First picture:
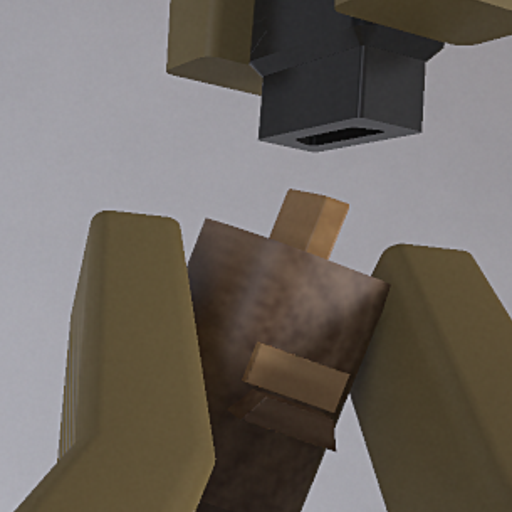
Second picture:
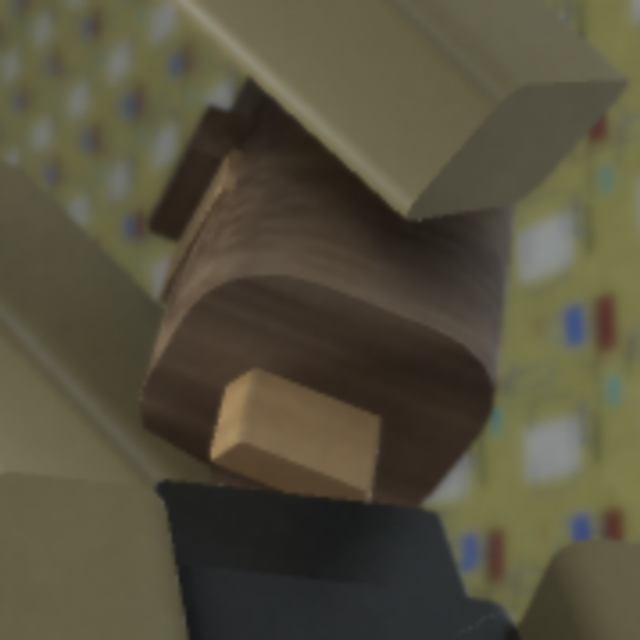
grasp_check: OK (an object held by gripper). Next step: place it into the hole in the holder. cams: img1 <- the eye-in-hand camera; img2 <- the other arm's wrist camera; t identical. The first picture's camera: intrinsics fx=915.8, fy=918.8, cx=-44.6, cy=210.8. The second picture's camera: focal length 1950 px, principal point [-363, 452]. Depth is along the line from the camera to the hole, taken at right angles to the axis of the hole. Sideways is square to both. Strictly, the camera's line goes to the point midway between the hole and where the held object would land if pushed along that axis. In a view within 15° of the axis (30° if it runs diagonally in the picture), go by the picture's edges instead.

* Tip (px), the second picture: [295, 479]

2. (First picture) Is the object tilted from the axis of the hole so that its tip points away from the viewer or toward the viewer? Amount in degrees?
Toward, 5°

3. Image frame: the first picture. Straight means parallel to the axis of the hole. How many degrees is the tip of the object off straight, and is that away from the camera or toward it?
5°, toward the camera

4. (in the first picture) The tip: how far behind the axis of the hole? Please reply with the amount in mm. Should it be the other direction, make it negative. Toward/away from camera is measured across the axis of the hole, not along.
1.0

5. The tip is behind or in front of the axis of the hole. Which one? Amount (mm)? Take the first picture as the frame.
Behind, 1.0 mm
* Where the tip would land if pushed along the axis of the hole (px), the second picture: [313, 550]
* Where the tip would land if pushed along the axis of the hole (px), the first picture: [320, 138]

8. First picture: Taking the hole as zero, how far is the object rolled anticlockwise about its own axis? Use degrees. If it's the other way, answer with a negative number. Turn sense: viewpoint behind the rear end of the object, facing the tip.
9
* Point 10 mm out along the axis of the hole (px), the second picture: [252, 437]

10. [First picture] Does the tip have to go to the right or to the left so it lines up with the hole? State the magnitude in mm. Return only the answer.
Right, 1.4 mm

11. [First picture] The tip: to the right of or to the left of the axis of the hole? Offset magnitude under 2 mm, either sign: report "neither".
neither
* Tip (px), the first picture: [316, 195]

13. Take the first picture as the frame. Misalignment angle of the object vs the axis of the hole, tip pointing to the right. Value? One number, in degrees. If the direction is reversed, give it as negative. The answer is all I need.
17

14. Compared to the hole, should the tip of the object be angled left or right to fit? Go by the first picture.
Left.
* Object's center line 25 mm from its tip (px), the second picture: [350, 204]
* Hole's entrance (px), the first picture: [335, 136]
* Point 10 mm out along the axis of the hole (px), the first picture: [328, 234]
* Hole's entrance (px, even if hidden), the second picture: [279, 553]
